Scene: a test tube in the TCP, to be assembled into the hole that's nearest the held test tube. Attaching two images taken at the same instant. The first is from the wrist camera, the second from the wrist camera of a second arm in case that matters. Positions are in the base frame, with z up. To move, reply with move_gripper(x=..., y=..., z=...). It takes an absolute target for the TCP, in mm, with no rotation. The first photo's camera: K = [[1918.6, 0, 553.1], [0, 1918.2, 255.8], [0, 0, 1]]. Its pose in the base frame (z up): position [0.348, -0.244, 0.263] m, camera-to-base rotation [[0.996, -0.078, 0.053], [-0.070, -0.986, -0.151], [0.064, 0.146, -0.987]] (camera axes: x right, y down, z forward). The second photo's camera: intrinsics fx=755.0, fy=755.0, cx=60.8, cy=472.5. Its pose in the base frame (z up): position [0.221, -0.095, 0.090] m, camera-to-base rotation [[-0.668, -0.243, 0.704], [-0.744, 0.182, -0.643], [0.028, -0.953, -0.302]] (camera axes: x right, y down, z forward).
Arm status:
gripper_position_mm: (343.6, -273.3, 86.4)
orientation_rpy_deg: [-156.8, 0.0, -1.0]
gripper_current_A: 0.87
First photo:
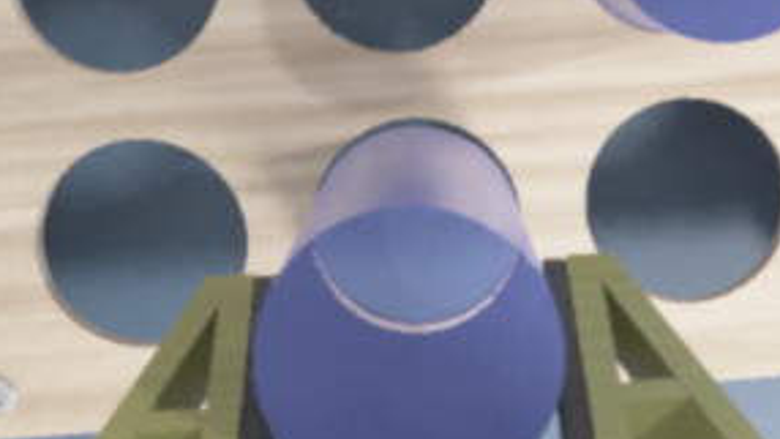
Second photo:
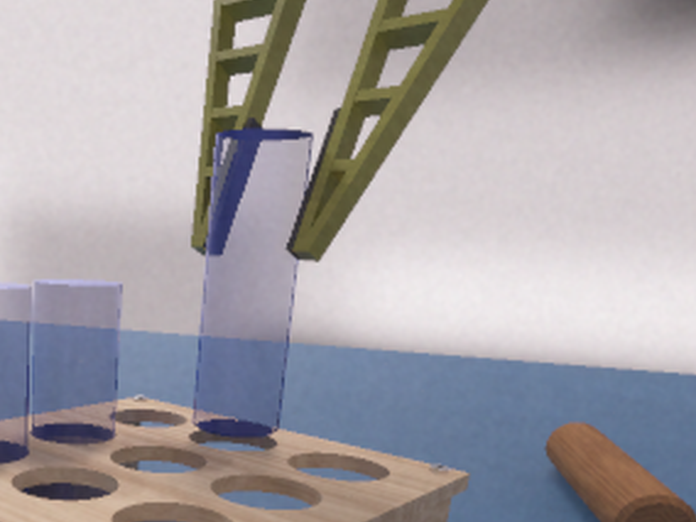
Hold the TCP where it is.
move_gripper(x=343.6, y=-273.3, z=86.4)
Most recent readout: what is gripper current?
0.87 A
